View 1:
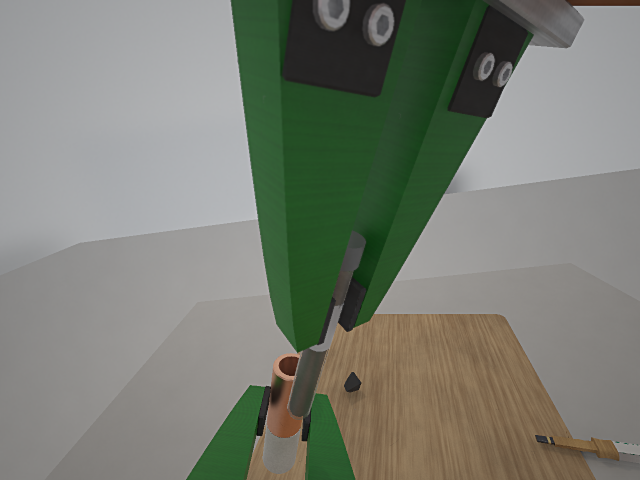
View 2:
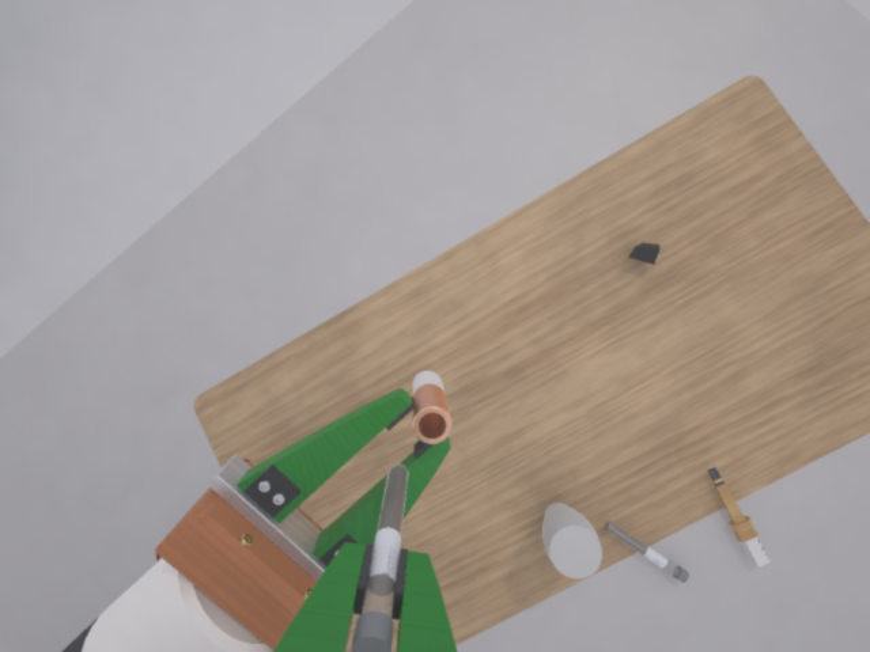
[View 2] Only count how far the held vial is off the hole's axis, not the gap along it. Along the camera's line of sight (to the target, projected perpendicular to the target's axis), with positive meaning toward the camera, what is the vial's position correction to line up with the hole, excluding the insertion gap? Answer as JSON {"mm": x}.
{"mm": 17.8}
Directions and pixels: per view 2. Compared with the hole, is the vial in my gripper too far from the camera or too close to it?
It's too far from the camera.
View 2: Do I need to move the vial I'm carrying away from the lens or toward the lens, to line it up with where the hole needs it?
I need to move it toward the lens.
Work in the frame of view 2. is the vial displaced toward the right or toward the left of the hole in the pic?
toward the left
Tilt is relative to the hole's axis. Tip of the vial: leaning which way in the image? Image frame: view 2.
Right
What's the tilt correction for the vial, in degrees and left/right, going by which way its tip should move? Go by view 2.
4° left
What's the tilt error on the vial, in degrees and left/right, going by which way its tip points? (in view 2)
4° right
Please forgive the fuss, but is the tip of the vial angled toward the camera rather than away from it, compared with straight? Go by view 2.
Yes
